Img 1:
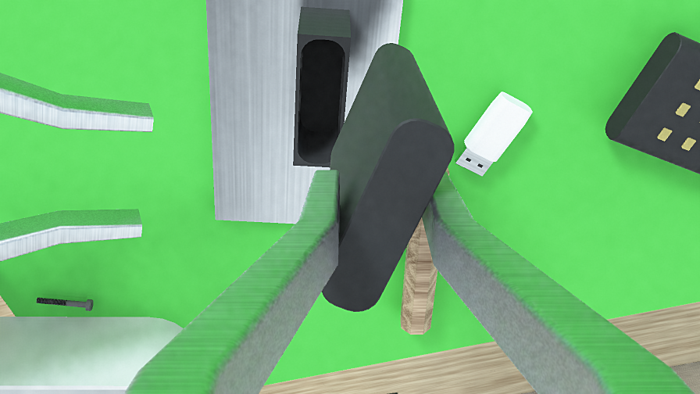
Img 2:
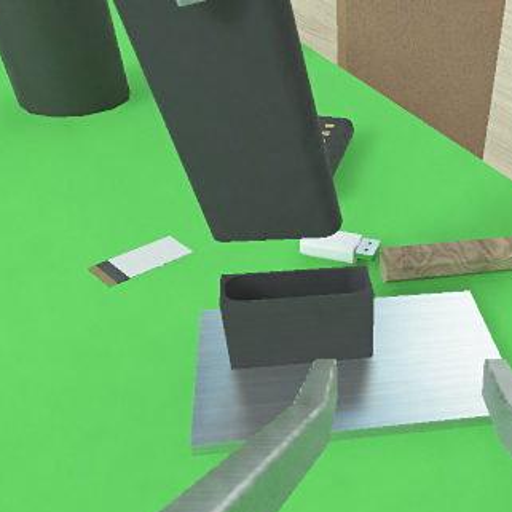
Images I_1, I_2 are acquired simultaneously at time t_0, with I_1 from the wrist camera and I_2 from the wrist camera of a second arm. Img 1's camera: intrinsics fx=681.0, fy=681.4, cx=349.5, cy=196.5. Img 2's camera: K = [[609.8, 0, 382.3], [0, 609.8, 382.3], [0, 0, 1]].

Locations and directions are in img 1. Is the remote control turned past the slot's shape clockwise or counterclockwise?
clockwise
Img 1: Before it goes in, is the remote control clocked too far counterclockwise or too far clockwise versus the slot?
clockwise
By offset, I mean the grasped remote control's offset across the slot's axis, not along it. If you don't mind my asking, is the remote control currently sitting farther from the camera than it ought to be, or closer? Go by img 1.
closer
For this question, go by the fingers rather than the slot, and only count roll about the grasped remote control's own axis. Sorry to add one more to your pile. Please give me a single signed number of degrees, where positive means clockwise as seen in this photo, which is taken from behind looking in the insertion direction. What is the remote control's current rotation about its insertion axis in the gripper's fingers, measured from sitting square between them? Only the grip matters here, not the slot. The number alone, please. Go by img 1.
23
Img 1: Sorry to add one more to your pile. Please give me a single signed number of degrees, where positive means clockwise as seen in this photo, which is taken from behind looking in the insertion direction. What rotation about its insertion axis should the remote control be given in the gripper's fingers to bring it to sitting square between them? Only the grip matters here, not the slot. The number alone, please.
-23
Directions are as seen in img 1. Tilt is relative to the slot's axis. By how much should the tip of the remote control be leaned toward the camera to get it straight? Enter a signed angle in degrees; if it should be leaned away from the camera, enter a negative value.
12°
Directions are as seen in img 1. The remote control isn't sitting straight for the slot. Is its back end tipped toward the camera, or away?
Toward
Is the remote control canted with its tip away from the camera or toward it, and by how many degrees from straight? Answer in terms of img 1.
Tip away from the camera, 12°
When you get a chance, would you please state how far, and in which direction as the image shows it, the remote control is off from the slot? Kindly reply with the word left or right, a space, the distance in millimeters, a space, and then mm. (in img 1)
right 18.1 mm
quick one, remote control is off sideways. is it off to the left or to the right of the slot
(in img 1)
to the right
